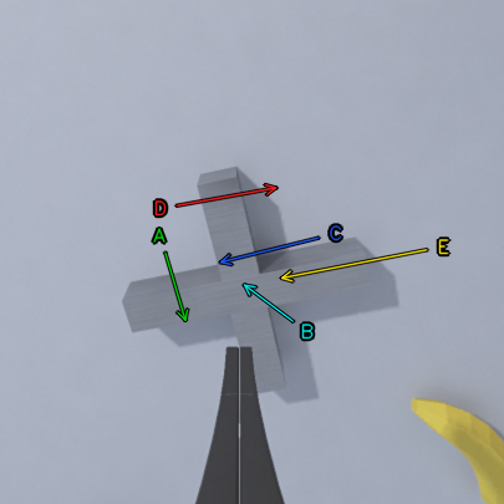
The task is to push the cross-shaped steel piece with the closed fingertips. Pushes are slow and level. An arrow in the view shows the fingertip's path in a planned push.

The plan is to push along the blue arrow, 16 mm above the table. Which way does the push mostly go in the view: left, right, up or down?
left

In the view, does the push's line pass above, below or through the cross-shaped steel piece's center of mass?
Above it

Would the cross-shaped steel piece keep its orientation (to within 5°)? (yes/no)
no
